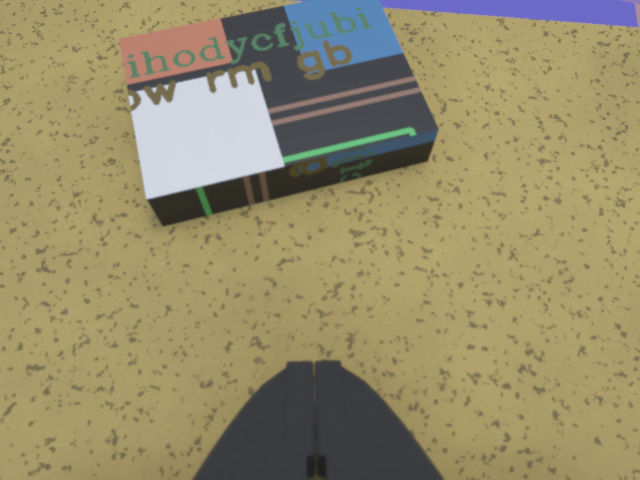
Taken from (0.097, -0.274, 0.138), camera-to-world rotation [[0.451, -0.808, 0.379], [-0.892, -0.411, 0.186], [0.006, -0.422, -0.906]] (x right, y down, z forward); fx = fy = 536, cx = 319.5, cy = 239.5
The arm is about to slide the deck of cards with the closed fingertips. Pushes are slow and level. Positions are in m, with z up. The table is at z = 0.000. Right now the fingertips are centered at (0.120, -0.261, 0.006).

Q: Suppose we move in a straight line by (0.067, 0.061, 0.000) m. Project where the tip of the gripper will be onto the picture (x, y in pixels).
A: (238, 87)

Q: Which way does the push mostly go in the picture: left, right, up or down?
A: up

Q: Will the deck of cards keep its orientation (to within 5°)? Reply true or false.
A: false

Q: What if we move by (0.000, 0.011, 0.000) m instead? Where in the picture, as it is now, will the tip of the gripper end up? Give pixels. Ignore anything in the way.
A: (274, 349)

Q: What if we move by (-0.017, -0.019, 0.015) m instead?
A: (361, 476)

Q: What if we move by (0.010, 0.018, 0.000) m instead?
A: (269, 303)
